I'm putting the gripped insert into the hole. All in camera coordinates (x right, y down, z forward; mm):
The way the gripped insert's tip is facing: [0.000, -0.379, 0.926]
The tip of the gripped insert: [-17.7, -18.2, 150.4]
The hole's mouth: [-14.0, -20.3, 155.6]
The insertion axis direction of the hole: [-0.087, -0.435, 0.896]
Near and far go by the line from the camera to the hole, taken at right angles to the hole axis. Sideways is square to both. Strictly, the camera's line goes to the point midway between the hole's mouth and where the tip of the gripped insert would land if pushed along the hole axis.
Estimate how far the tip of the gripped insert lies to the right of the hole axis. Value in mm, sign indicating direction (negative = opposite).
-4.1
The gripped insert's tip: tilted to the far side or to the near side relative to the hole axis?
Far side
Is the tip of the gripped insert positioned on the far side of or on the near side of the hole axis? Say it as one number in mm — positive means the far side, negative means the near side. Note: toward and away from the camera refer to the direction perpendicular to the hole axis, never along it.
-0.1
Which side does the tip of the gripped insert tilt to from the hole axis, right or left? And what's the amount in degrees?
5.2° right
